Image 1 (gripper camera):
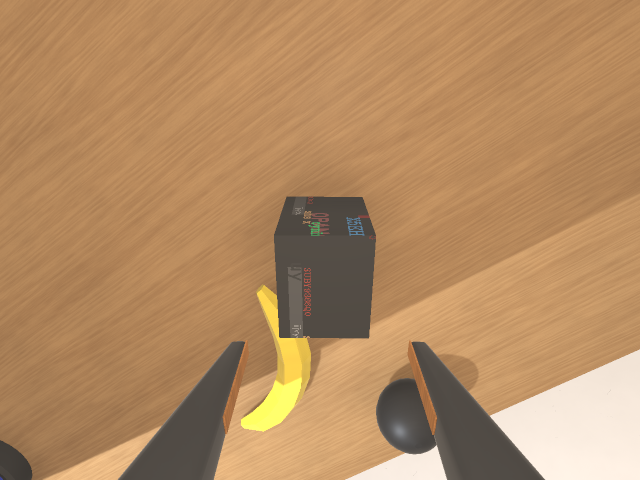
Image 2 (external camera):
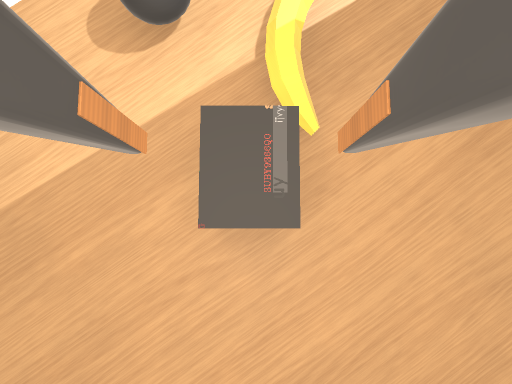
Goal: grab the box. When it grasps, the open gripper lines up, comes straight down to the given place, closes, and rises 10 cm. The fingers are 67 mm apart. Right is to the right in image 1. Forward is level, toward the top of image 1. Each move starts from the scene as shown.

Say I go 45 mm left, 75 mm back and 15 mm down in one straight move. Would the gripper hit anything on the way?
No.

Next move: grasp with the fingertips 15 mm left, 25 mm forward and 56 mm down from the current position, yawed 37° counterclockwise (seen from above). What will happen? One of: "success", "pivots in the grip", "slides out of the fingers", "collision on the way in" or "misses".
slides out of the fingers

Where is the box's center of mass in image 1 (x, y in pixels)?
(324, 261)

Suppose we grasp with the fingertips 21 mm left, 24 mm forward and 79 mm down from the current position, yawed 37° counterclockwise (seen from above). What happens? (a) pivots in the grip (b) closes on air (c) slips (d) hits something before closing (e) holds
c

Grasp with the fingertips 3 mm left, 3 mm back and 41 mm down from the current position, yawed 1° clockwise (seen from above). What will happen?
The fingers miss it, and close on air.

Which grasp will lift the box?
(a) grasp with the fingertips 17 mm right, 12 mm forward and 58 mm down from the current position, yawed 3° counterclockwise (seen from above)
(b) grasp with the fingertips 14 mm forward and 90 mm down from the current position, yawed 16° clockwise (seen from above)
(b)
